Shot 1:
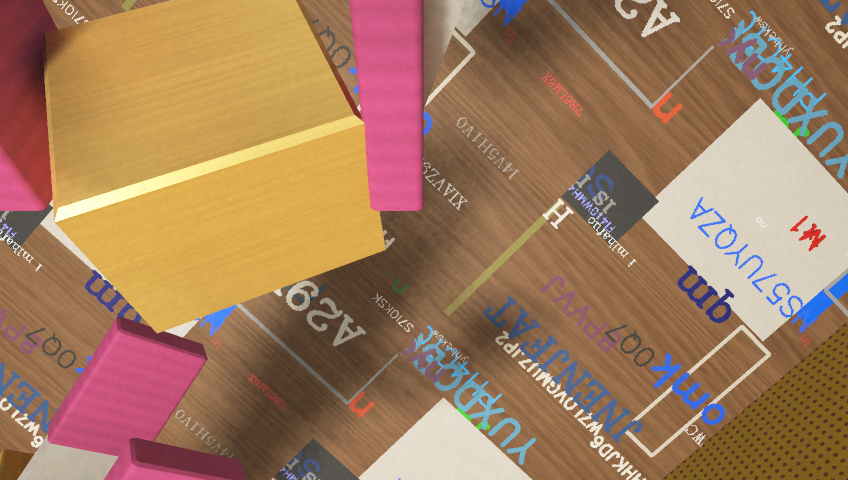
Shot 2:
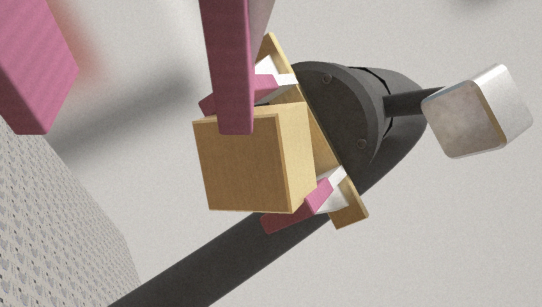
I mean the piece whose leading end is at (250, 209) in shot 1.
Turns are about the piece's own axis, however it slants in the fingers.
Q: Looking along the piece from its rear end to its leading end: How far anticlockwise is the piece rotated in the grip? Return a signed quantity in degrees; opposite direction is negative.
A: 23
